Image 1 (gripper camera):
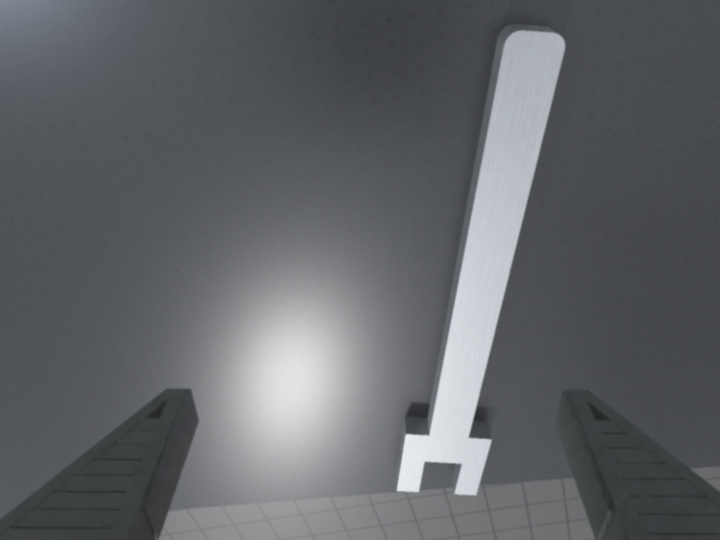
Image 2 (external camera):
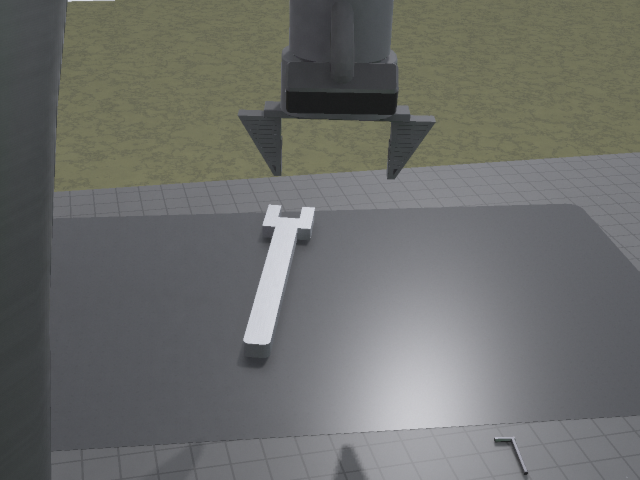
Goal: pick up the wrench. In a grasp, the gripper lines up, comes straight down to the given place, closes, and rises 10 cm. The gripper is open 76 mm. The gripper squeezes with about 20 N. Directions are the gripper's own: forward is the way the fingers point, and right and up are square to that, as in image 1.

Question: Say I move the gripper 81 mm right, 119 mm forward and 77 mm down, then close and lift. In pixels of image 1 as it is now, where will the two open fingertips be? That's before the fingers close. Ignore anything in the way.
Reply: [469, 331] and [636, 331]

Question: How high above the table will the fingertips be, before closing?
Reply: 5 mm

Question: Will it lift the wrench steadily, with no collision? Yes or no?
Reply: No

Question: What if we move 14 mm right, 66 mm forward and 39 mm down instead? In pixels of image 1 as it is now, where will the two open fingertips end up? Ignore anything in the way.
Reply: [306, 344] and [527, 344]

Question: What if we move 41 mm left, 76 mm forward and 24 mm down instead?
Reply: [148, 290] and [366, 289]

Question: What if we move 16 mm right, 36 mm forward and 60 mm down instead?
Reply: [307, 454] and [546, 456]

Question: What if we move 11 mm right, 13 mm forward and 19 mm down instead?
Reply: [268, 420] and [577, 421]

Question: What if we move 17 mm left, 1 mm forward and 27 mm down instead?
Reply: [148, 480] and [465, 482]

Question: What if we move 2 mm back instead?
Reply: [193, 410] and [560, 412]
